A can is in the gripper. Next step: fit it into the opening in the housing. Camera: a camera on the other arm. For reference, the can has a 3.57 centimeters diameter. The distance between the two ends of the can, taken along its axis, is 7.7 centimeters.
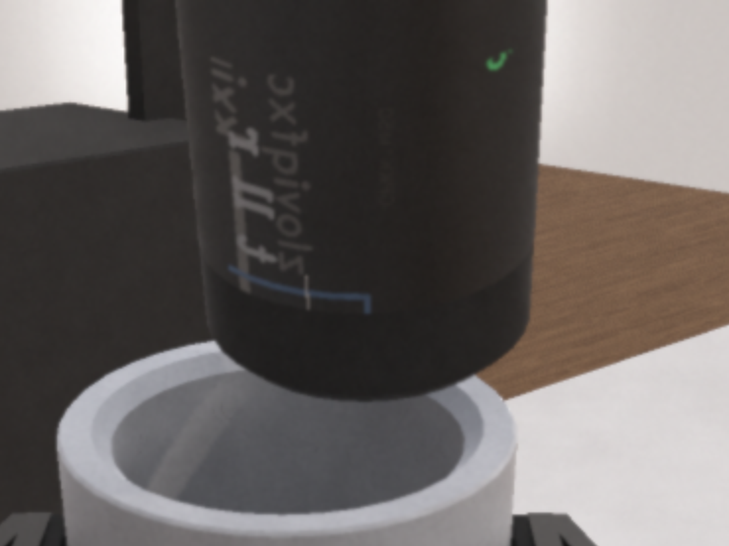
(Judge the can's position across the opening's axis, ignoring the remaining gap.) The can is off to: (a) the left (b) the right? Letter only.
b

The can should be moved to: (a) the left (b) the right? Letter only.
a

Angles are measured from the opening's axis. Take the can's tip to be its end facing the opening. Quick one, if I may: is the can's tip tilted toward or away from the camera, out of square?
Away

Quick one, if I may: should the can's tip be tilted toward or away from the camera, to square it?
Toward

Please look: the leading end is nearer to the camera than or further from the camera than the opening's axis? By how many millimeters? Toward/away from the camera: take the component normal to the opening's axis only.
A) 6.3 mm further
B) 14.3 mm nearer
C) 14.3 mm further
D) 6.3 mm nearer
A

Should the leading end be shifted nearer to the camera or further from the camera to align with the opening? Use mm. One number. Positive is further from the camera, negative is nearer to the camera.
-6.3

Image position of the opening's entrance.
(287, 421)

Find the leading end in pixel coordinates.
(368, 322)

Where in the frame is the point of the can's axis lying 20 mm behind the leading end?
(364, 152)

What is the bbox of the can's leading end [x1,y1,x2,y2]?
[226, 254, 510, 401]

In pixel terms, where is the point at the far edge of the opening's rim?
(291, 351)

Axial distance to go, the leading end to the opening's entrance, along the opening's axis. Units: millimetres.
9.0 mm

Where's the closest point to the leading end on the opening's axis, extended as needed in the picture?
(286, 345)

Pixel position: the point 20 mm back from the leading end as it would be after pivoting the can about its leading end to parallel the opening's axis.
(370, 141)
